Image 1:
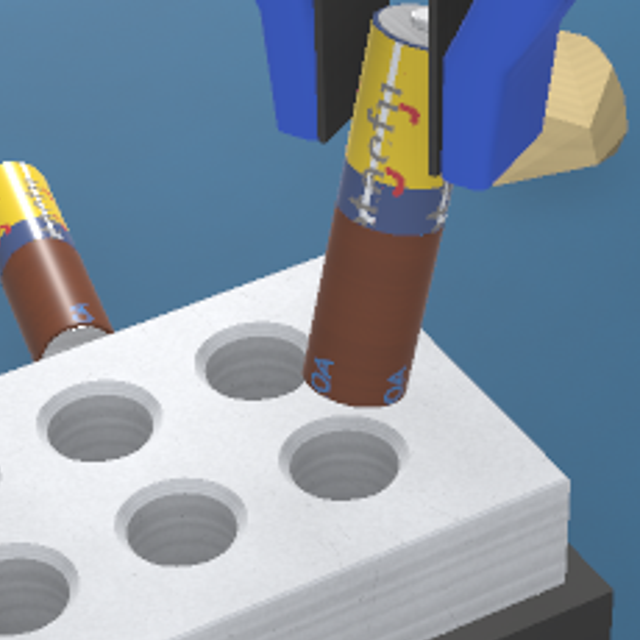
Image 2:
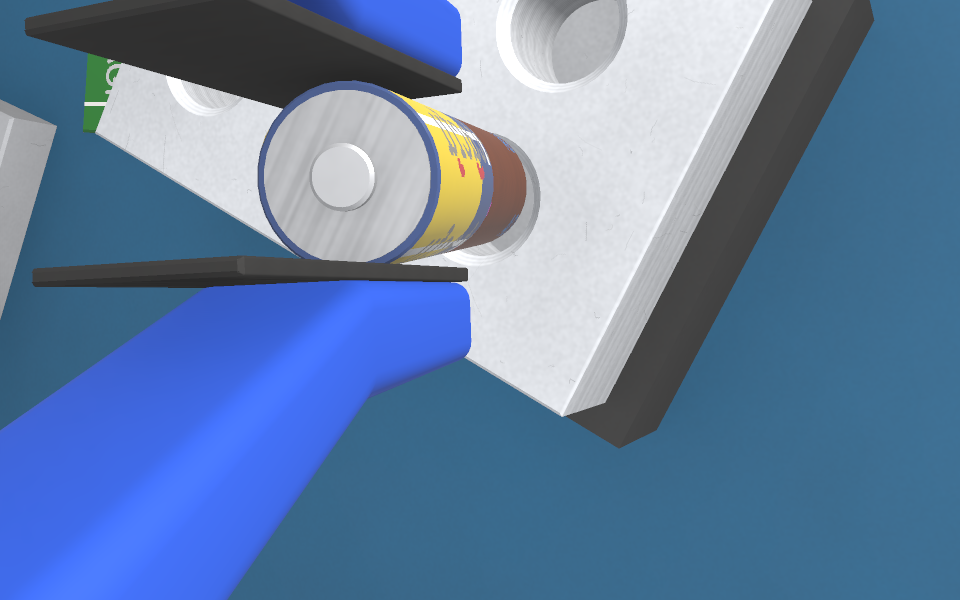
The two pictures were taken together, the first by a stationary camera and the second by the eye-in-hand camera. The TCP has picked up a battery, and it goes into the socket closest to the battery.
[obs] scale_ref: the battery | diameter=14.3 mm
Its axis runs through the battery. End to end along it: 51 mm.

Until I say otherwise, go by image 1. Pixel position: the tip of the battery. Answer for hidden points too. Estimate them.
[353, 382]
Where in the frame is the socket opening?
[344, 457]
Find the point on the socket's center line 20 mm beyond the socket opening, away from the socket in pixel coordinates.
[340, 339]
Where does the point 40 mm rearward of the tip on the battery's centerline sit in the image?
[413, 102]
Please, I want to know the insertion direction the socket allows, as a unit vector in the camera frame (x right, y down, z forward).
[0.07, 0.67, 0.74]
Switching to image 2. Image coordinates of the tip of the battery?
[469, 187]
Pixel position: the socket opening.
[477, 199]
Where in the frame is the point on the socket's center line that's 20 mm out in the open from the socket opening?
[405, 184]
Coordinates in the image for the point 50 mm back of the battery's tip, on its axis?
[345, 177]
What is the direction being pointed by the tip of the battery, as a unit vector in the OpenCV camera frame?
[0.17, -0.09, 0.98]
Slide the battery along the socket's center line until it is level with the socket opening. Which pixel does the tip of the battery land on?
[502, 194]
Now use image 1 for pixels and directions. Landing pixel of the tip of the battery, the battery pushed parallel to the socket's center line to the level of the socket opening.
[355, 441]
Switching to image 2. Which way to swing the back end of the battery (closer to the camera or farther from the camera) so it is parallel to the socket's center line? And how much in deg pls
farther, 15°
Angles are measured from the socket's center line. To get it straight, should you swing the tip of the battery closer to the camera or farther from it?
closer
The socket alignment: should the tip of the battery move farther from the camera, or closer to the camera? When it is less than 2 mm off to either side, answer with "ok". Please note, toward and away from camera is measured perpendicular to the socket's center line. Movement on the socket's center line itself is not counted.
farther
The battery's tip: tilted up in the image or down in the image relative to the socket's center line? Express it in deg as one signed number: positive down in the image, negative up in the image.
-2
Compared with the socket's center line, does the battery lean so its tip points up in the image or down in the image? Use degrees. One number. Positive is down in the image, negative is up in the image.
-2
